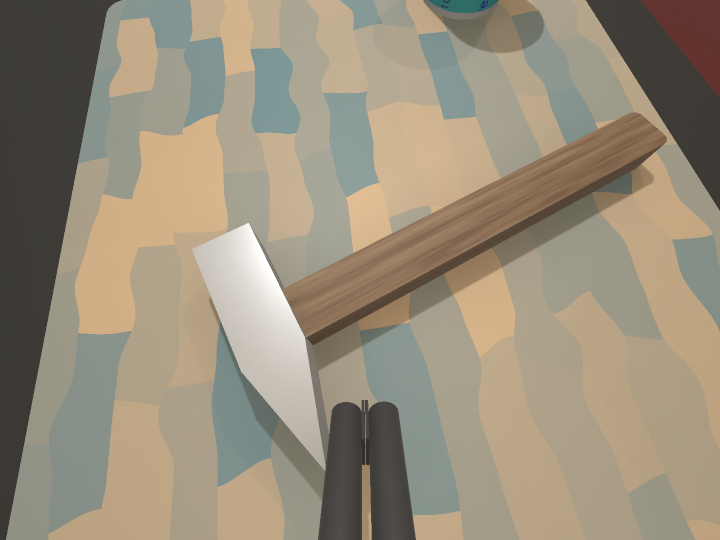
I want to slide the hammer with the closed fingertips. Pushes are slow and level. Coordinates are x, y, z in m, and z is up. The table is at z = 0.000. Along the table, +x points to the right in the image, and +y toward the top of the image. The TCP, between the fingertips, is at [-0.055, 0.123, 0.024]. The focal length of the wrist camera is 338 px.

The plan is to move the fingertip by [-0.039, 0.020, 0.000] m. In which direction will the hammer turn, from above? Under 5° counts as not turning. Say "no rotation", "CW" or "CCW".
CW

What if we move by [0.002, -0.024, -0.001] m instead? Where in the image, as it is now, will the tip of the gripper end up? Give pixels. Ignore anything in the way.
[370, 474]

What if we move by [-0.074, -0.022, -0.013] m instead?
[200, 463]

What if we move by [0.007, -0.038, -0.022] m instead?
[380, 503]

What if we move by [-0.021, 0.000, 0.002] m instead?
[316, 412]
